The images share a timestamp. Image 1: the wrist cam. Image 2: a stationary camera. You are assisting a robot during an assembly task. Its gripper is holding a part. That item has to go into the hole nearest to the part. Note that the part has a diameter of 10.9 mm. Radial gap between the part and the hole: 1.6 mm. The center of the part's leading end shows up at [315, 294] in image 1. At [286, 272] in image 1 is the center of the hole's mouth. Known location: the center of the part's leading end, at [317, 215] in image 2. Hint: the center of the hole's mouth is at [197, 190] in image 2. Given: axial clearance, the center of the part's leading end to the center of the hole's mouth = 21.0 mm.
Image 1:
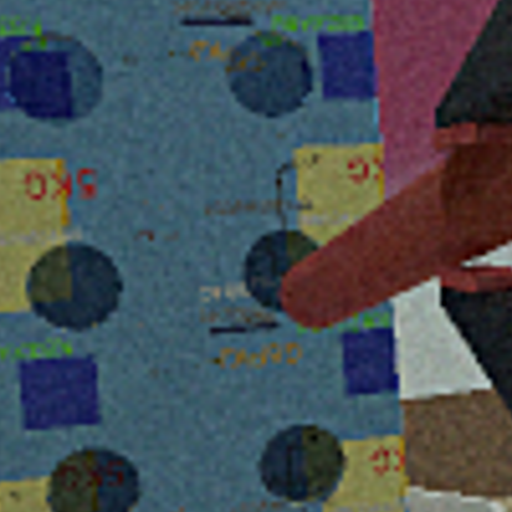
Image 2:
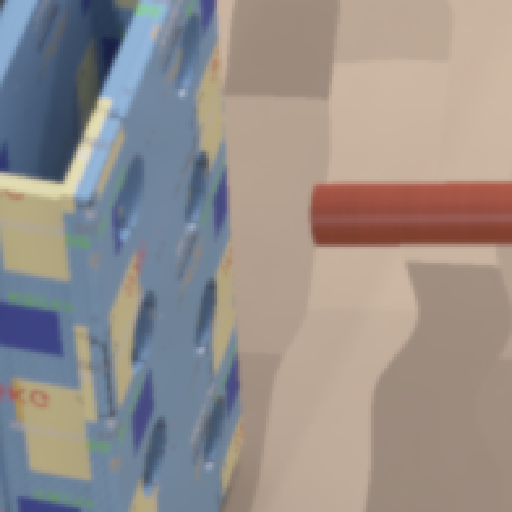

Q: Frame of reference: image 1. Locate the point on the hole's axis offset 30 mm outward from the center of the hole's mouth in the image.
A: [311, 279]

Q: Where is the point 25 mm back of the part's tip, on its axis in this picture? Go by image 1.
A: [353, 272]

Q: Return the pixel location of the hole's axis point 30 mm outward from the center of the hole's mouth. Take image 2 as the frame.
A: [366, 219]

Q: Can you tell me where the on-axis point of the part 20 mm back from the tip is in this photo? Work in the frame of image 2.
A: [430, 213]

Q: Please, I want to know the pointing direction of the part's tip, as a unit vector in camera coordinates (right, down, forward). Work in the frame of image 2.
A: [-0.98, 0.01, 0.21]

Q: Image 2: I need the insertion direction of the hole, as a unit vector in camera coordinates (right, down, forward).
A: [-0.98, -0.17, 0.14]

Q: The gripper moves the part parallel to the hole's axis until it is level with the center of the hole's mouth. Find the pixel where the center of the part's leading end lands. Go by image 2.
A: [200, 194]

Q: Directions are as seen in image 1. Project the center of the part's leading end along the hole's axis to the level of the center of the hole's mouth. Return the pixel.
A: [298, 287]

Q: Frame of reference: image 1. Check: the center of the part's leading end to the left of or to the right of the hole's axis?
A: right

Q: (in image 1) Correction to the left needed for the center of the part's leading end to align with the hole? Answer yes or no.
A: yes

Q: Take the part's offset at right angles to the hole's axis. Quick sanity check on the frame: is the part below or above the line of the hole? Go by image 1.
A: Below

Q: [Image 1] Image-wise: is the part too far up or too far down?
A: Too far down

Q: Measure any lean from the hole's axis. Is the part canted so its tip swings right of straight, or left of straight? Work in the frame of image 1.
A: Left

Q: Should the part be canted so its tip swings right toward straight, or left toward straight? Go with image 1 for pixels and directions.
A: Right

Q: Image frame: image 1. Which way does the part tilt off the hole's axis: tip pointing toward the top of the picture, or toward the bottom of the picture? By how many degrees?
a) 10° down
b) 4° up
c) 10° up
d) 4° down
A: a

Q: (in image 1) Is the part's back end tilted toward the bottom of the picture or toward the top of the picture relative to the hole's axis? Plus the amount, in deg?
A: up, 10°
